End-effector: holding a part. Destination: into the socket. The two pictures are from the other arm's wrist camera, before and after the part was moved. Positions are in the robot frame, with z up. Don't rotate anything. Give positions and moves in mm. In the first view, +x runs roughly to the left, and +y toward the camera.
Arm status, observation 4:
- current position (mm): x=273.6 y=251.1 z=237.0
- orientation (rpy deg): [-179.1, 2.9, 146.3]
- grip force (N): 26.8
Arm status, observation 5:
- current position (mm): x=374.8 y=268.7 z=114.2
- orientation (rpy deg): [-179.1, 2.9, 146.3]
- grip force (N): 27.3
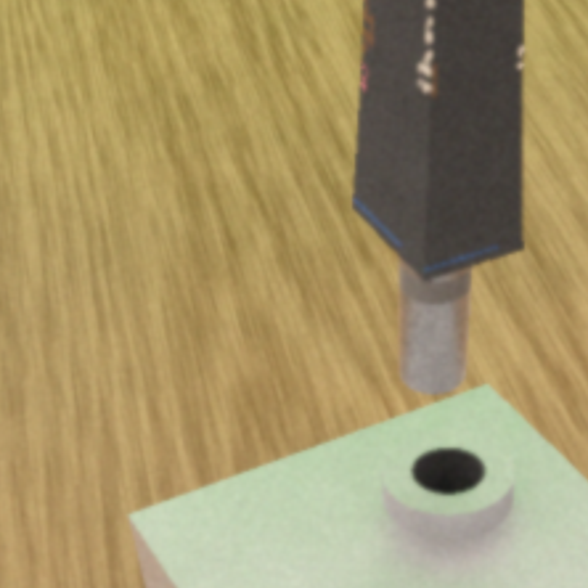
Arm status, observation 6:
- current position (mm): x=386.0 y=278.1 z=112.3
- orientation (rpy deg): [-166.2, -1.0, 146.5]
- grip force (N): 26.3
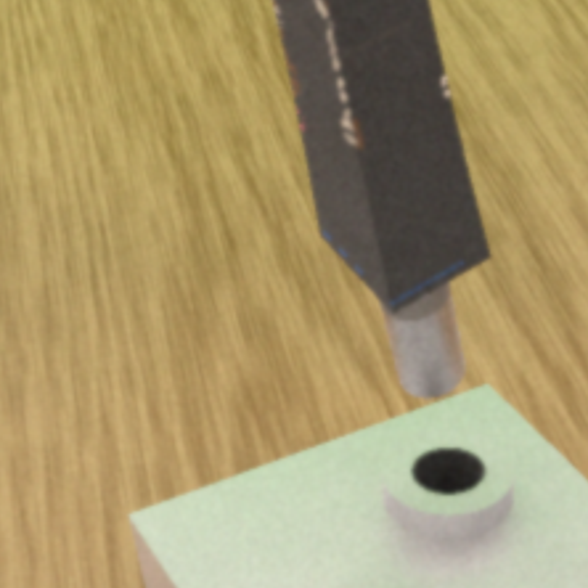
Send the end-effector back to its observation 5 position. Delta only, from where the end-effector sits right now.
x=-11.2 y=-9.4 z=1.9
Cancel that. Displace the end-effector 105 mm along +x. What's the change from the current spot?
x=105.0 y=0.0 z=0.0
